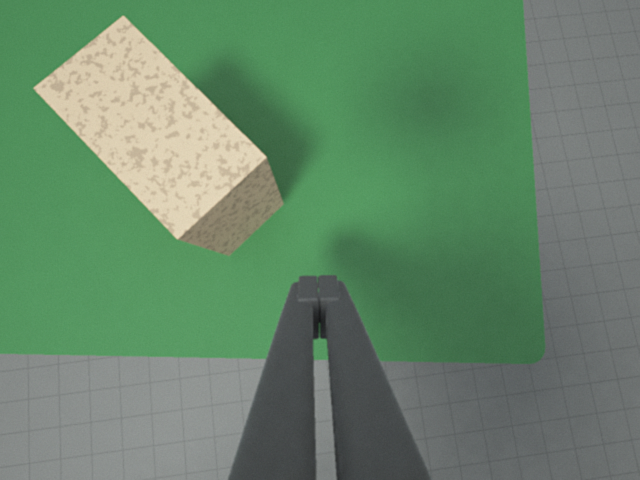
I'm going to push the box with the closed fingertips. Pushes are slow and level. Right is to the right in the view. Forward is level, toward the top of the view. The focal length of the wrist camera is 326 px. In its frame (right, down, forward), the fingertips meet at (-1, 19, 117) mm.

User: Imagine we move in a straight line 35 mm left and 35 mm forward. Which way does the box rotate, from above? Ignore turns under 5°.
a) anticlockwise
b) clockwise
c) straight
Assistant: c

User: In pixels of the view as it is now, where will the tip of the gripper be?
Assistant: (224, 199)

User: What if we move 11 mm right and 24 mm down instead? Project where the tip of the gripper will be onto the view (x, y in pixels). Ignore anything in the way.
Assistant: (342, 292)

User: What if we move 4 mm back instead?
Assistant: (318, 305)

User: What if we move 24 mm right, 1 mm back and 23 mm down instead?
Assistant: (374, 294)

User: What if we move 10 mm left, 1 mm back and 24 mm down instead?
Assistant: (294, 295)

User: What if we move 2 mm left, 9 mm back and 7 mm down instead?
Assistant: (313, 319)

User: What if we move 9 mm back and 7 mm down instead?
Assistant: (317, 318)

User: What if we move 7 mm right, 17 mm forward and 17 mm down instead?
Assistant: (335, 251)
